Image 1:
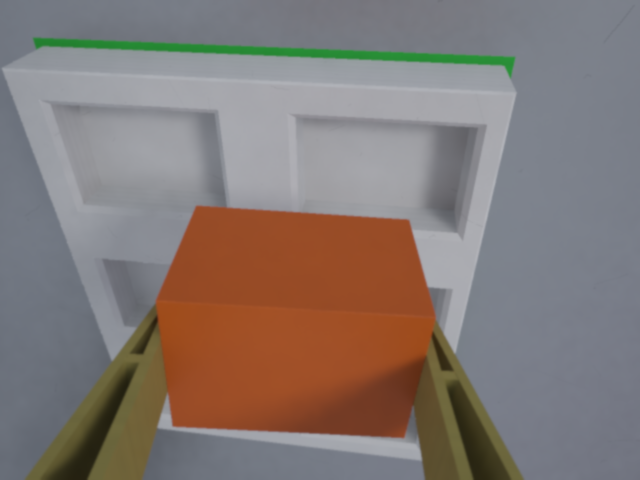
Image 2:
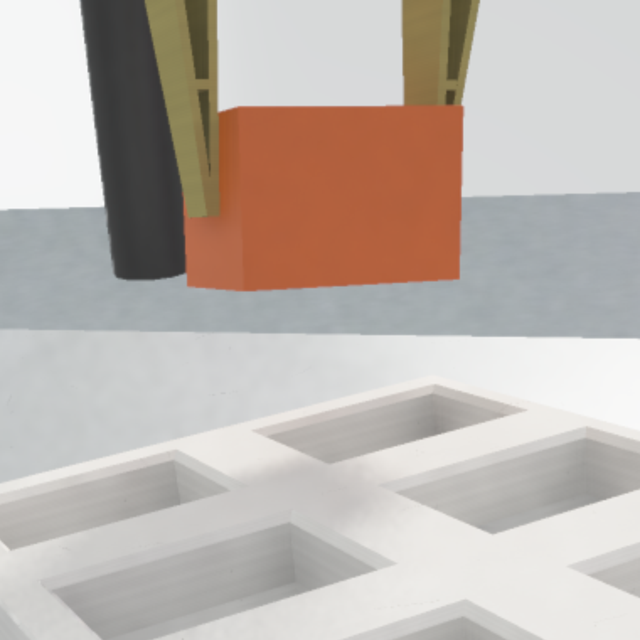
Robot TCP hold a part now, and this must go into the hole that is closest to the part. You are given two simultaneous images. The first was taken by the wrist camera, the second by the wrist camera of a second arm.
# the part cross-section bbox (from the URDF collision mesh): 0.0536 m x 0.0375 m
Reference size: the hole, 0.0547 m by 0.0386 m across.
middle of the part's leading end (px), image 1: (299, 271)
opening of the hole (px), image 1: (380, 181)
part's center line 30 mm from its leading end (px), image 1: (294, 352)
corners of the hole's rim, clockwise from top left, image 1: (294, 120), (478, 130), (457, 236), (297, 224)
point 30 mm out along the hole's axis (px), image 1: (376, 236)
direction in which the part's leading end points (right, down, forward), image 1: [0.00, -0.55, 0.84]
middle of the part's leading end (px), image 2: (319, 283)
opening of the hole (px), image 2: (386, 420)
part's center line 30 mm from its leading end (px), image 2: (318, 147)
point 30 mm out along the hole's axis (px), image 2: (378, 303)
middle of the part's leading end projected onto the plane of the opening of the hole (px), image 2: (334, 443)
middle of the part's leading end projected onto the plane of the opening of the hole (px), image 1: (319, 195)
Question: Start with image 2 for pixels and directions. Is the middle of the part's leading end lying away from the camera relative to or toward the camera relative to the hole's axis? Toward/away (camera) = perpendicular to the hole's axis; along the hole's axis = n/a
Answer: toward
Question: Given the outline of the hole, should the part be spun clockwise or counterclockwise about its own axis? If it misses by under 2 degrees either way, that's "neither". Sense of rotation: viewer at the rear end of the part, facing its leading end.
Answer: counterclockwise
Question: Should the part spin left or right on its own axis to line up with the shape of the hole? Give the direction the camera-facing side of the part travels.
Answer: right
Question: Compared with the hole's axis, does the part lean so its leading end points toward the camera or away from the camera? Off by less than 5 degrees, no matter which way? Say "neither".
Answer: toward
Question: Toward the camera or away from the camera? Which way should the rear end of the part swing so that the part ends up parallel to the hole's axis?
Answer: toward
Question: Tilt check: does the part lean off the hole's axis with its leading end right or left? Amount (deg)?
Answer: left, 5 degrees
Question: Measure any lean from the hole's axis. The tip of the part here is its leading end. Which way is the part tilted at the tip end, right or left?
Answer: Left
